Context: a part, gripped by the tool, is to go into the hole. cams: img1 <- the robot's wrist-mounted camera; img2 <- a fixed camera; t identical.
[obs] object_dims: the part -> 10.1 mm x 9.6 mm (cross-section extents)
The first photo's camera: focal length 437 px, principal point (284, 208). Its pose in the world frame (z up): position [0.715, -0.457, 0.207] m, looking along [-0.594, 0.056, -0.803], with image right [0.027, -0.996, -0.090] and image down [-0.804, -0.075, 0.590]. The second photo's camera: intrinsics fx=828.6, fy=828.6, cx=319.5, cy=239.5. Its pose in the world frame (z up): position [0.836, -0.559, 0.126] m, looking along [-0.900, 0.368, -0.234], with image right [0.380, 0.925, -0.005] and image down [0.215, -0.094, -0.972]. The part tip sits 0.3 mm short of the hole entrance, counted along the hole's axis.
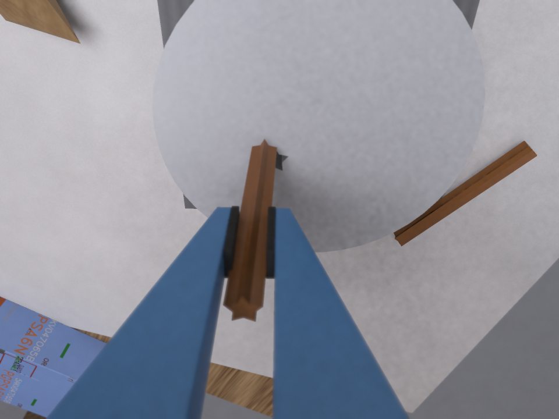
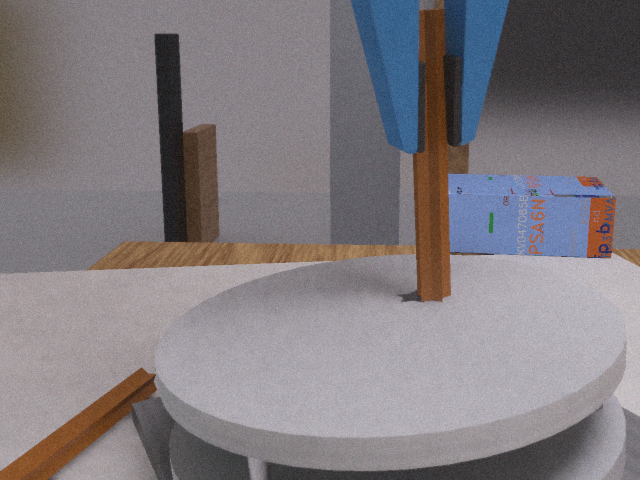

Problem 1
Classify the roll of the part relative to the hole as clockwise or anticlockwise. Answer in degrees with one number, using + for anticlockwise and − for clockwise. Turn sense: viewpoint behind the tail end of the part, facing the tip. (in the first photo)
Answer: 0.0
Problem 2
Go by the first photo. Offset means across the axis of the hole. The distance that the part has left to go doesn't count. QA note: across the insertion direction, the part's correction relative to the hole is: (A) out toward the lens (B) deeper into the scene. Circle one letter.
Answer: B
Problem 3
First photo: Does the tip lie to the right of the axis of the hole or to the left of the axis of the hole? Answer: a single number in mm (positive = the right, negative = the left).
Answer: -4.1
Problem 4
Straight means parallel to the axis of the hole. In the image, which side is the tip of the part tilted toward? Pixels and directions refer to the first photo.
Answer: Right
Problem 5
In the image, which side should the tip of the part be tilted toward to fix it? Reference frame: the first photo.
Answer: Left
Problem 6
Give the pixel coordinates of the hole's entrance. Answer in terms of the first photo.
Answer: (274, 160)
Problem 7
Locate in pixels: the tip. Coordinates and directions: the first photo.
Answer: (264, 150)
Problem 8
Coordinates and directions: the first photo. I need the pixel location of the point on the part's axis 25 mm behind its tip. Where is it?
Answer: (260, 183)
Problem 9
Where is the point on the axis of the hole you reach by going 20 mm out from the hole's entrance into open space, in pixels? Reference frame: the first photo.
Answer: (273, 186)
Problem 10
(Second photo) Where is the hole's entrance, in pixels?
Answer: (414, 296)
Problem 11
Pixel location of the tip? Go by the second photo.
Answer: (433, 297)
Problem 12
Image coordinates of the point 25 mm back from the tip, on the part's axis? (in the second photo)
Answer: (431, 216)
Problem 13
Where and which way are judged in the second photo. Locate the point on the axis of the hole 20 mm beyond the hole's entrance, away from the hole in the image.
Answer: (410, 233)
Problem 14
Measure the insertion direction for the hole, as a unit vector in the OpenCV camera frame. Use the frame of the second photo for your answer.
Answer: [0.09, 0.96, 0.27]
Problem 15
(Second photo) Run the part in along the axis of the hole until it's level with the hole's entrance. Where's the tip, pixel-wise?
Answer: (433, 298)
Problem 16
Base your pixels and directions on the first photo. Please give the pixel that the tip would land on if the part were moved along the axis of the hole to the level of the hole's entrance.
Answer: (264, 149)
